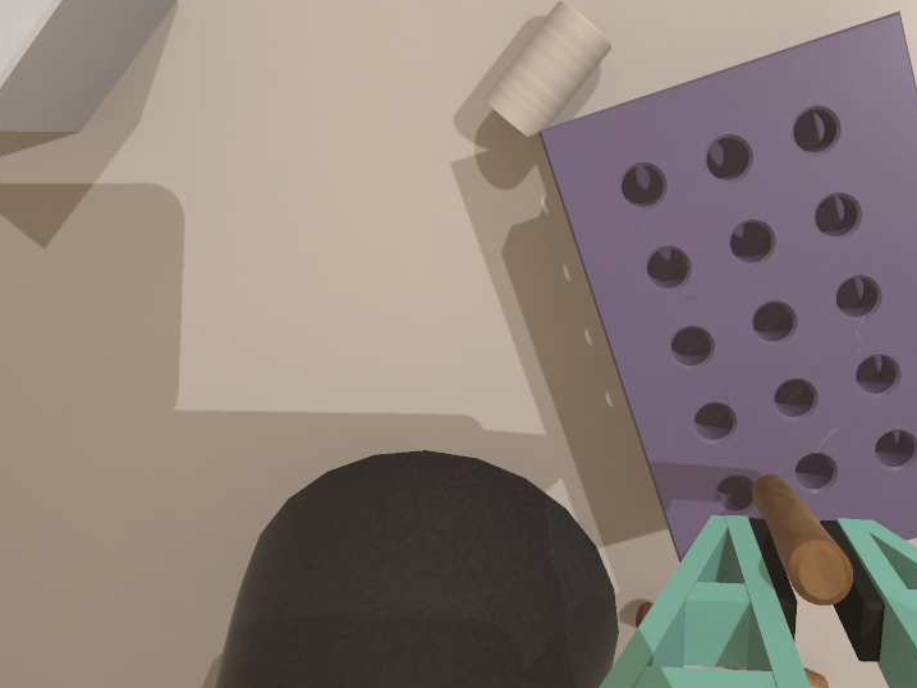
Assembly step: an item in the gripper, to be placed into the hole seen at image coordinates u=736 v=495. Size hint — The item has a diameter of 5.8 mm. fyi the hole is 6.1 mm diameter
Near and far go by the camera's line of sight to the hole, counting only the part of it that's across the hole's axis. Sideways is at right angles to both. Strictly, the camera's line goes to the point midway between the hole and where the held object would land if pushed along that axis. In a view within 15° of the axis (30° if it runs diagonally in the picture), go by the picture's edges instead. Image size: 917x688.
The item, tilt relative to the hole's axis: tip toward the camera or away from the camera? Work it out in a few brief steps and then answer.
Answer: If it were straight, the item would be seen about 33° from end-on
It's seen about 11° from end-on
Its tail end leans 33 - 11 = 22° toward the camera, so its tip points away from the camera
Answer: Away
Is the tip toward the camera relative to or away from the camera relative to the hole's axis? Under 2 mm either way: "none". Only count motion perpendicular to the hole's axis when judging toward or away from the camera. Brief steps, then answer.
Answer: Tip at (771, 492), hole at (736, 495)
Gap along the axis ≈ 3.3 mm
Pushed straight in, it lands at (765, 481)
Its miss has a component of 1.4 px toward the camera
Scale that way ≈ 5.77 px/mm
Offset = 1.4 / 5.77 = 0.2 mm
Answer: none
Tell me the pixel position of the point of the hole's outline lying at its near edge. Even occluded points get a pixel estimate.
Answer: (728, 479)
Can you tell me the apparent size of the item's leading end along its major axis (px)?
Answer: 29 px
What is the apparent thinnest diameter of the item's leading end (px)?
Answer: 27 px
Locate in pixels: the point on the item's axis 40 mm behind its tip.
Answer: (819, 570)
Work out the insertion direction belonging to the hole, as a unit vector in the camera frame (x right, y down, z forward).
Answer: [0.02, -0.19, 0.98]
